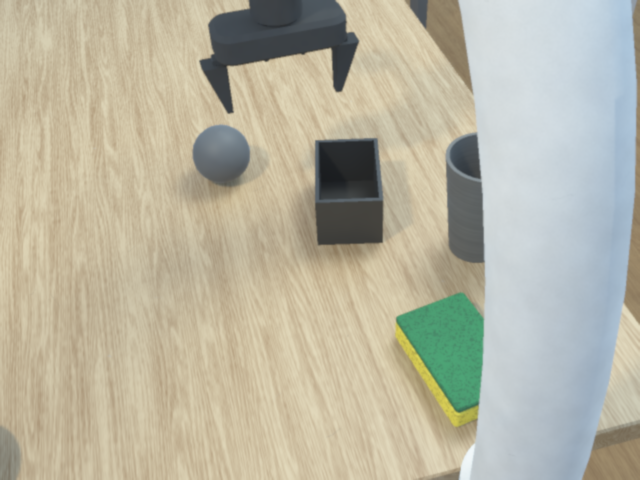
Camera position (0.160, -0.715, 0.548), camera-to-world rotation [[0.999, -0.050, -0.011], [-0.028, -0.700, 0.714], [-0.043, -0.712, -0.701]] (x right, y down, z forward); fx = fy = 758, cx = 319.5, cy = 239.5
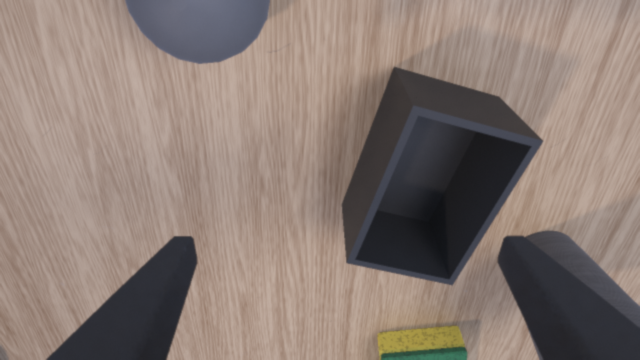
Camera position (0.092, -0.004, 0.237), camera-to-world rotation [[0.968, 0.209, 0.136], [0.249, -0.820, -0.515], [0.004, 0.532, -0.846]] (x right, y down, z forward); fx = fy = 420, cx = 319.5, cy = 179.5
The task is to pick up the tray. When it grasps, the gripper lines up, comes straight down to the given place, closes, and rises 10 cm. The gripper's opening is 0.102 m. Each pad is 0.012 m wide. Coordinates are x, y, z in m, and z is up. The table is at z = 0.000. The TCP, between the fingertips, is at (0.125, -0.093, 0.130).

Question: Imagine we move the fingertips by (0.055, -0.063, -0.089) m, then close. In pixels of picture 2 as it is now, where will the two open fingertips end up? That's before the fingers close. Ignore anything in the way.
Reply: (313, 243) and (480, 243)

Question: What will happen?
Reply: It's held firmly, and lifts cleanly.

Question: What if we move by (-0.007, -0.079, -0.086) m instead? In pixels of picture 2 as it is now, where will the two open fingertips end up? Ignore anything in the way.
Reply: (206, 247) and (376, 247)

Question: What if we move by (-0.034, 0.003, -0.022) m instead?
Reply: (118, 183) and (398, 183)
